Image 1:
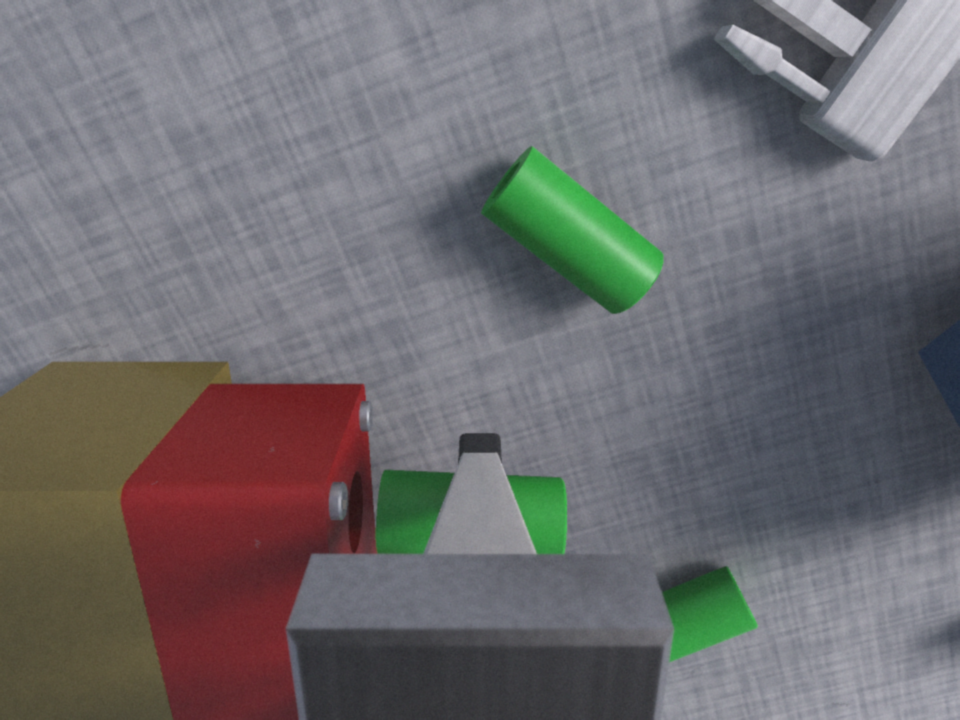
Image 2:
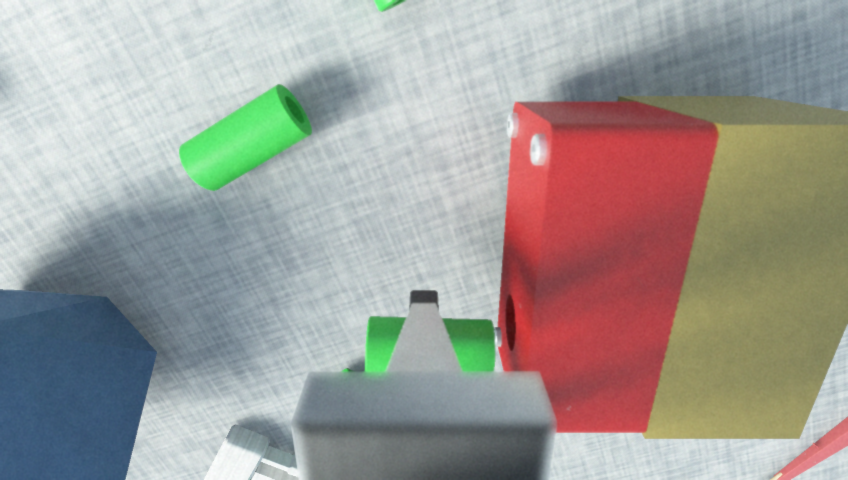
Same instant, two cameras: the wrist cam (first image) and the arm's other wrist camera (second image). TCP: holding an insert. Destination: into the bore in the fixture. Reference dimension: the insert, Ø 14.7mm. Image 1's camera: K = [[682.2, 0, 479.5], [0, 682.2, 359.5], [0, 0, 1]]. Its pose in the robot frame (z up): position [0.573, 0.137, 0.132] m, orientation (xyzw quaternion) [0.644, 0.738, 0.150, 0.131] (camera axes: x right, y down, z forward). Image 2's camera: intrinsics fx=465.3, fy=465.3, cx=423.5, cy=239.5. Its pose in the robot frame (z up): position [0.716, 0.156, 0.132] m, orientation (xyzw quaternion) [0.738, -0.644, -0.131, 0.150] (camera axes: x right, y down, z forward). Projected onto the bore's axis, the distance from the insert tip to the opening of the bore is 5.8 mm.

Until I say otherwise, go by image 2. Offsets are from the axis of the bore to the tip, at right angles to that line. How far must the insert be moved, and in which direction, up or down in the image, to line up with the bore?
7 mm up

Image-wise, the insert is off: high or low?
Low

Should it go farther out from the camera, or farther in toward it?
Farther out from the camera, 2 mm.

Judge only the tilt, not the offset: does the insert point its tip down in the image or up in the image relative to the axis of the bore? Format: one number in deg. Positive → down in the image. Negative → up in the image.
1.5

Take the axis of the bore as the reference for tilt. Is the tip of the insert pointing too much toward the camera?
No

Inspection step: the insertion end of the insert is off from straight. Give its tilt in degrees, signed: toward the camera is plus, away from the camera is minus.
-2.1°
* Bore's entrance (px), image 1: (356, 511)
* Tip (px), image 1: (382, 511)
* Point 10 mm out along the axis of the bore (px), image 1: (409, 511)
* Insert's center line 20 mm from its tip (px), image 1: (496, 516)
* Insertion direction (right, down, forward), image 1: [-1.00, 0.00, 0.00]
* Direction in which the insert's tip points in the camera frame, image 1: [-1.00, -0.04, 0.00]
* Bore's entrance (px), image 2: (510, 322)
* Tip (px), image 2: (490, 348)
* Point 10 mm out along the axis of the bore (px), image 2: (472, 322)
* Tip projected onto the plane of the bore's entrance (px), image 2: (512, 348)
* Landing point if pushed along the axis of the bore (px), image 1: (348, 511)

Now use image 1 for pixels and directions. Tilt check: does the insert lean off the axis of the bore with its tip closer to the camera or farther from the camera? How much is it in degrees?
0.7 deg closer

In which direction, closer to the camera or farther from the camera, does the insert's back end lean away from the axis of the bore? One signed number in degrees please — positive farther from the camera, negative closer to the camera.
0.7
